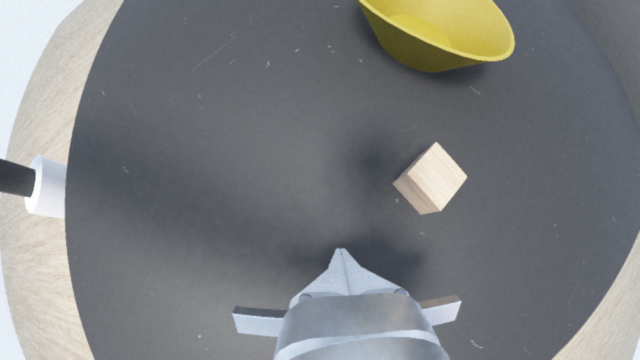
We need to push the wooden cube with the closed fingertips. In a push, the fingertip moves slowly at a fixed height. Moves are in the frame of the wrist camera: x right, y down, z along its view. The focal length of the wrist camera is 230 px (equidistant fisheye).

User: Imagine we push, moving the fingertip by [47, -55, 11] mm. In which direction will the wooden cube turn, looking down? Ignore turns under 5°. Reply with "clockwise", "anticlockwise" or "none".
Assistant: clockwise
